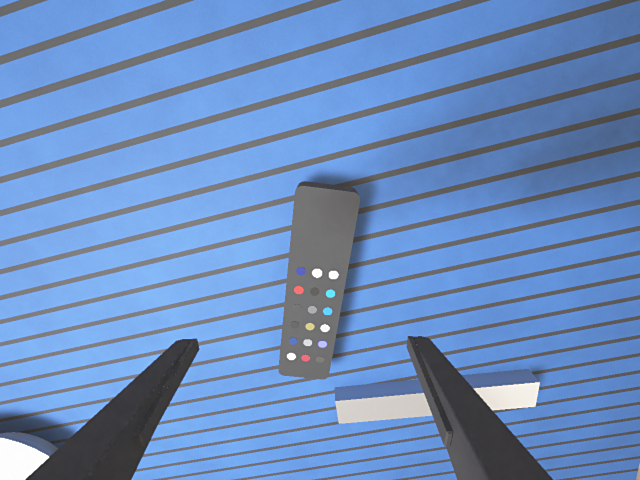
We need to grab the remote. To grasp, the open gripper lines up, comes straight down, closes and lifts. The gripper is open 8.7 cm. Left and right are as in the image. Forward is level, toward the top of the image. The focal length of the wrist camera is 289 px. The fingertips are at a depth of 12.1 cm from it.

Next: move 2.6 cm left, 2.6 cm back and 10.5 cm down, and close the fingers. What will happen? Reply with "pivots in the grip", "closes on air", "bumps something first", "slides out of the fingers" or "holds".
bumps something first

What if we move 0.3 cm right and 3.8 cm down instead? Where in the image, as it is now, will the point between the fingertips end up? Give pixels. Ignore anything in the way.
(313, 293)

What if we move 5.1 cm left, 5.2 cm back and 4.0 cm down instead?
(225, 364)

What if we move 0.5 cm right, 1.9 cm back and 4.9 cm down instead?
(316, 310)

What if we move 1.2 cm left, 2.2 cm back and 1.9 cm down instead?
(282, 351)

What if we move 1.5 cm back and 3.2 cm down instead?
(306, 324)

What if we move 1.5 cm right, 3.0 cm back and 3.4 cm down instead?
(334, 342)

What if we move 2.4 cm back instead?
(303, 385)

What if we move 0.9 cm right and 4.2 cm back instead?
(323, 413)
